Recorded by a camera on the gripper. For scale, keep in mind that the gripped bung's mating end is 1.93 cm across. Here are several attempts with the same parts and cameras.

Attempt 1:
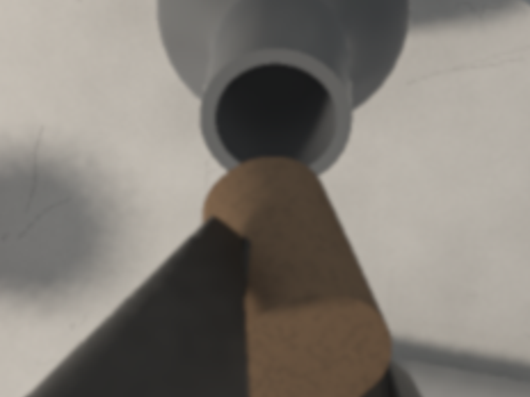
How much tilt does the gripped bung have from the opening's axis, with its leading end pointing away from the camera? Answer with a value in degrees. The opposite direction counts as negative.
-9
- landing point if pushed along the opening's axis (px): (270, 129)

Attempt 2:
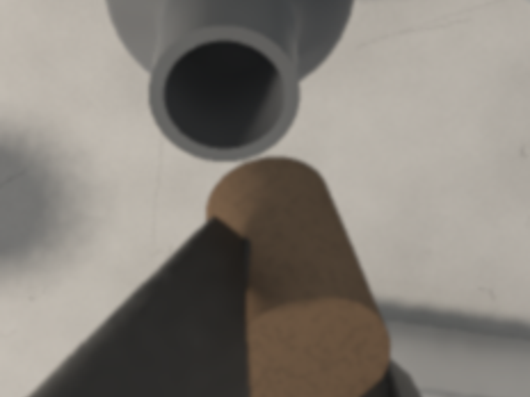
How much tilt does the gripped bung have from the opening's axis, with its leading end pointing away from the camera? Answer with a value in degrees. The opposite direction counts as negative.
-8
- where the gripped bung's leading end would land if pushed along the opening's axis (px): (266, 114)

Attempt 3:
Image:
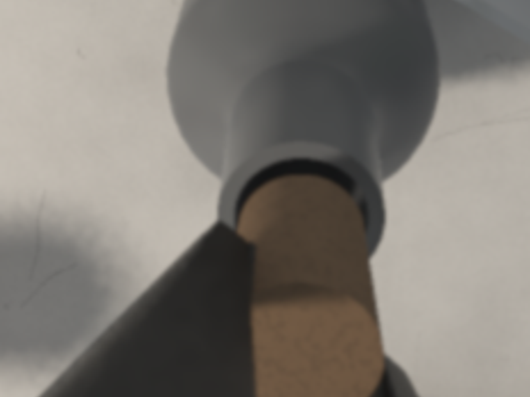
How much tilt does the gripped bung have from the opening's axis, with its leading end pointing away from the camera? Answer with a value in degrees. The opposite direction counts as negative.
0
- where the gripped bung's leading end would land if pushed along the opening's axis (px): (301, 218)

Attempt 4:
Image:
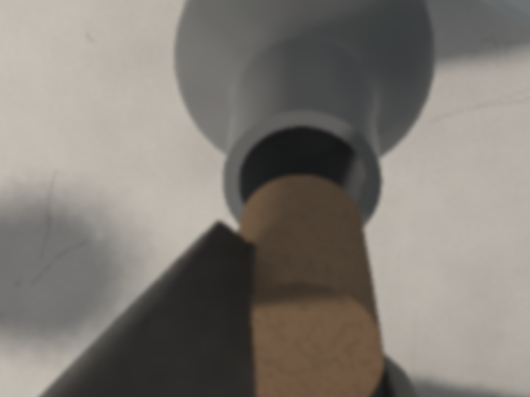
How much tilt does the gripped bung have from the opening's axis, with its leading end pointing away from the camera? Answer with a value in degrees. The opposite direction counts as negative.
0
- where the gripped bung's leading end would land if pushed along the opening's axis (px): (302, 183)

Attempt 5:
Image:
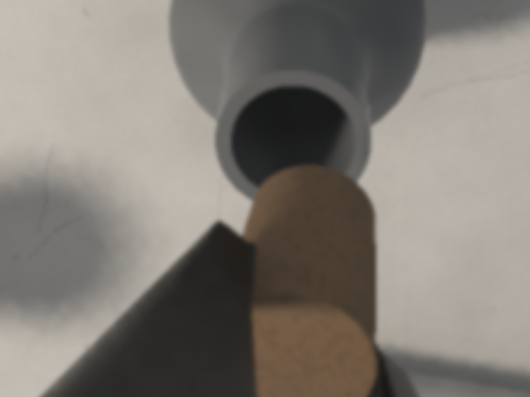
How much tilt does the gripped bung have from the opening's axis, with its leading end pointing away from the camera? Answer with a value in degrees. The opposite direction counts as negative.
-6
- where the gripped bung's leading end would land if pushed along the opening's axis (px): (313, 155)

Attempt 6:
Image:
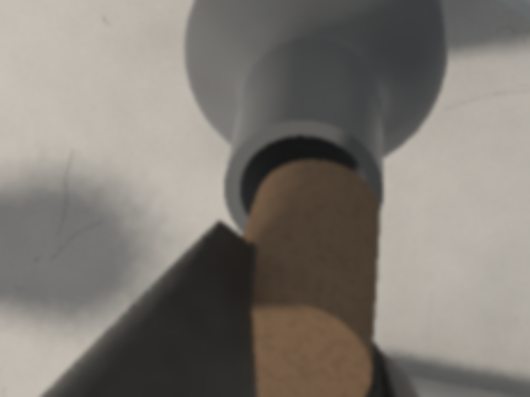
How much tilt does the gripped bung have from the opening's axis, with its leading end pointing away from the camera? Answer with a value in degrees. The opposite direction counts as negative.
-7
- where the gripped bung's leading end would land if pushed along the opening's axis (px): (320, 165)

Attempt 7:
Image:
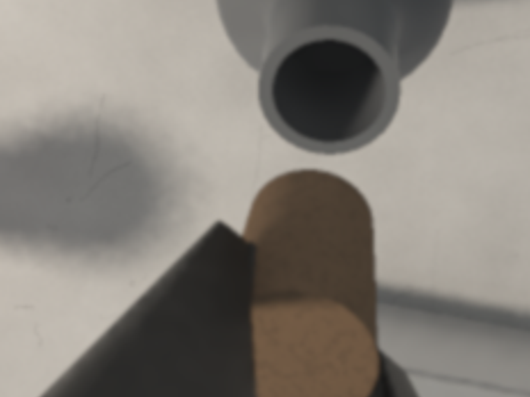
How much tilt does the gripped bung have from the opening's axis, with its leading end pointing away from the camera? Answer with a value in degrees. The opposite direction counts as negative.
-2
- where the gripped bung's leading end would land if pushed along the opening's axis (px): (319, 100)
